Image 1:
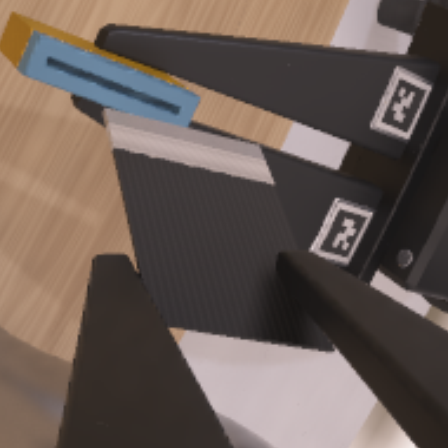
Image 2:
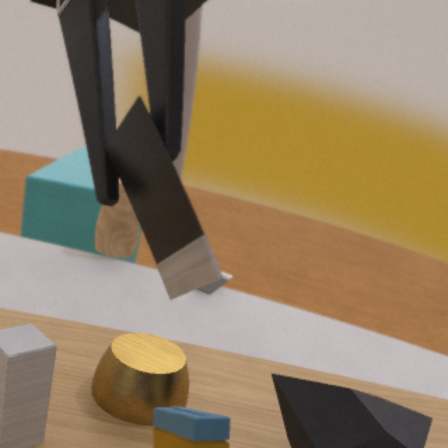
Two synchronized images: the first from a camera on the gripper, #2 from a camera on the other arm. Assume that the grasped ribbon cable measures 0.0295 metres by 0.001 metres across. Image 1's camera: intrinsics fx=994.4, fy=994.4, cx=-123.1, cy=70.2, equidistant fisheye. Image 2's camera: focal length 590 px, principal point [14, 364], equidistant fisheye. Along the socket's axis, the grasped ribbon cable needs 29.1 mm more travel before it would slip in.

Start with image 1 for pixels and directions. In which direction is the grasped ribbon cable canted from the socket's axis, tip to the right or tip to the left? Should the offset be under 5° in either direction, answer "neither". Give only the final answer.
right
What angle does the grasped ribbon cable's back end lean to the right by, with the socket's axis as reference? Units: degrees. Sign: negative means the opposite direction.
-8
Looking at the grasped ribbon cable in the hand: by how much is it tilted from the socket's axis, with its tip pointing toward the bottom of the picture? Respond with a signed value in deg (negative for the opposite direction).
-20
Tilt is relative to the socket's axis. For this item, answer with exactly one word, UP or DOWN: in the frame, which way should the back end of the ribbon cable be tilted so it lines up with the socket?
UP
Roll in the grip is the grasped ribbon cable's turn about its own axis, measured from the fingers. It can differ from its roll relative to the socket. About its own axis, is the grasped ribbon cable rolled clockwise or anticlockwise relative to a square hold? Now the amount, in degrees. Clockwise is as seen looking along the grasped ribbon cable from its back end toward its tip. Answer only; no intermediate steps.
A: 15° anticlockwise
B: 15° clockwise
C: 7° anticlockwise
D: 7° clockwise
B
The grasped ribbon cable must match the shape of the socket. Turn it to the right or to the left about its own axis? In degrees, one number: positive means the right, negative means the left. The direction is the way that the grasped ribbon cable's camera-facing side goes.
+7
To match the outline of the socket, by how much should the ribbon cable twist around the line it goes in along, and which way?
Clockwise, 7°.
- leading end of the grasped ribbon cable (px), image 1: [183, 129]
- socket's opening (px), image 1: [115, 87]
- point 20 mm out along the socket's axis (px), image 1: [152, 118]
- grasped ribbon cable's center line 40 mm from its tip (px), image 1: [238, 310]
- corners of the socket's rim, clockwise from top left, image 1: [48, 57], [181, 108], [178, 115], [45, 65]
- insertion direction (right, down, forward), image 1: [-0.10, -0.25, 0.96]
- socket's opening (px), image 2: [187, 411]
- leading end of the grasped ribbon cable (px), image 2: [194, 289]
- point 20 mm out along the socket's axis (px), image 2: [187, 328]
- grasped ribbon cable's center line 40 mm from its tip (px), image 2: [129, 140]
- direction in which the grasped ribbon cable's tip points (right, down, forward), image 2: [0.37, 0.93, -0.01]
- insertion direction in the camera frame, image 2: [0.00, 1.00, -0.01]
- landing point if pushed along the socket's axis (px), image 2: [195, 411]
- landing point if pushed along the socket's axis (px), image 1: [126, 83]
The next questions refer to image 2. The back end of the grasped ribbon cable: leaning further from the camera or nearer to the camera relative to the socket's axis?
nearer
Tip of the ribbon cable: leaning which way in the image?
Right
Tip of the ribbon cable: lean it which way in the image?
Left
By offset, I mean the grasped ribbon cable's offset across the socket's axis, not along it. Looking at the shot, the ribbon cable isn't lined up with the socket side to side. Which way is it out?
Right
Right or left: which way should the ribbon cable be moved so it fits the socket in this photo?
left
